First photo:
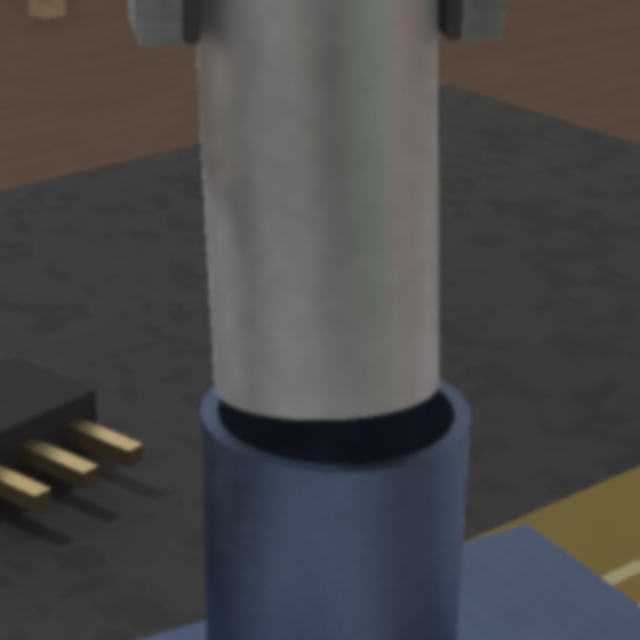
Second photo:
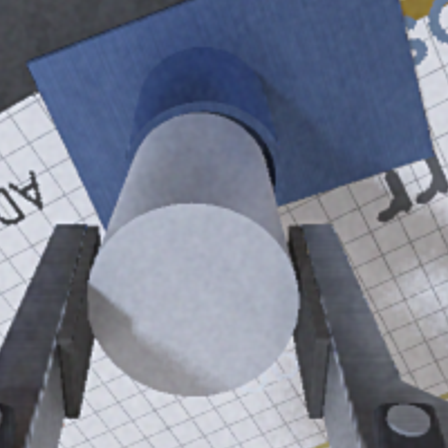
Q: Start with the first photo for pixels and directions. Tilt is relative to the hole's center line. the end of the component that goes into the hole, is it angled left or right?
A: right
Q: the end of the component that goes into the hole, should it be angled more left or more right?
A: left
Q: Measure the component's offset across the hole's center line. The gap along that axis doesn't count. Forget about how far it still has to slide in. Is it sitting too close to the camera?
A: No
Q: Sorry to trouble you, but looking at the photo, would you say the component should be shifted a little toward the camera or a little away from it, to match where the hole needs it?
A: toward
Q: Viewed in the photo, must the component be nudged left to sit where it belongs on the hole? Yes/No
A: No
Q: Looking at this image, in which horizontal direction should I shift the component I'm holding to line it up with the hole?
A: To the right.
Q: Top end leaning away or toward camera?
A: away
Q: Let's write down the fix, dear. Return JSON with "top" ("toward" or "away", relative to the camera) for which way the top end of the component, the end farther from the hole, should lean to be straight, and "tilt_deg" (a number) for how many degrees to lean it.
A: {"top": "toward", "tilt_deg": 7}
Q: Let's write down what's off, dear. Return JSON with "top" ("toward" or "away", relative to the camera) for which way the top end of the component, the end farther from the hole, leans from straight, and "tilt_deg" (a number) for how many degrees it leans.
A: {"top": "away", "tilt_deg": 7}
